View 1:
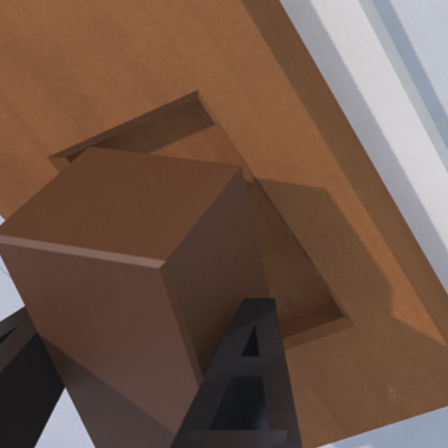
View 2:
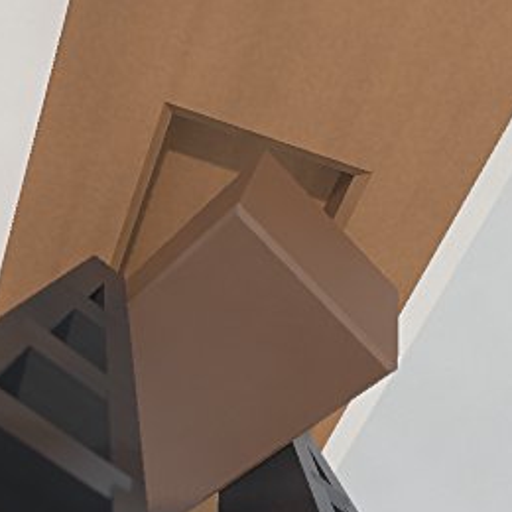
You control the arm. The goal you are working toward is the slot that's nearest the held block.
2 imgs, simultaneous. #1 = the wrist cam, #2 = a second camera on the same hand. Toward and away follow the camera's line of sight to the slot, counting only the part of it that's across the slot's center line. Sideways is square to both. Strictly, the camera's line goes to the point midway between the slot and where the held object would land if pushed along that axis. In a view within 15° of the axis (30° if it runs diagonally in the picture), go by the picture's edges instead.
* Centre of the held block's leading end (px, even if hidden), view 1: (200, 271)
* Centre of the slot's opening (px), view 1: (211, 247)
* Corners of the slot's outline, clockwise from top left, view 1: (60, 161), (194, 102), (343, 322), (224, 364)
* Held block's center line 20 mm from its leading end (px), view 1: (129, 369)
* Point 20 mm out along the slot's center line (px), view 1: (171, 328)
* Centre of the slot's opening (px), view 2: (202, 303)
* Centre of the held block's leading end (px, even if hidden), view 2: (203, 328)
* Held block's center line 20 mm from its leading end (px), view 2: (168, 406)
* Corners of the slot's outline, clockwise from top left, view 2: (172, 117), (356, 179), (225, 448), (72, 407)
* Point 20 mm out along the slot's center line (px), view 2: (207, 385)
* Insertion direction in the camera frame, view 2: [0.00, -0.55, 0.83]
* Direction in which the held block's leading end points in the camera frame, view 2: [0.23, -0.48, 0.85]
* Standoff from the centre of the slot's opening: 0.7 cm
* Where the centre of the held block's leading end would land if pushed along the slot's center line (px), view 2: (202, 304)
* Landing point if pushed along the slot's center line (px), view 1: (212, 248)
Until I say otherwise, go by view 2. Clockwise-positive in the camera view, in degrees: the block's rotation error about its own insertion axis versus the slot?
24°
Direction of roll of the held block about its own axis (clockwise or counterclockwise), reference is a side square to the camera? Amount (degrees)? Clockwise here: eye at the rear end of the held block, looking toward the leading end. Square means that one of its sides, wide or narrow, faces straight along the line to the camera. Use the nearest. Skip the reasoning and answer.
Clockwise, 23°
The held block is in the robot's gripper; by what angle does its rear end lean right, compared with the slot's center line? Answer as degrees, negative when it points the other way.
-13
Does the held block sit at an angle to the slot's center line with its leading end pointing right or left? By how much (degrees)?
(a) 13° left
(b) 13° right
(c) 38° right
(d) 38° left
b
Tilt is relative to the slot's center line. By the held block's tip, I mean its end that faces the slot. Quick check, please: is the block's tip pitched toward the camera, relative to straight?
No
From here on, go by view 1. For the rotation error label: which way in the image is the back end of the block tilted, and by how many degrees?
Left, 8°
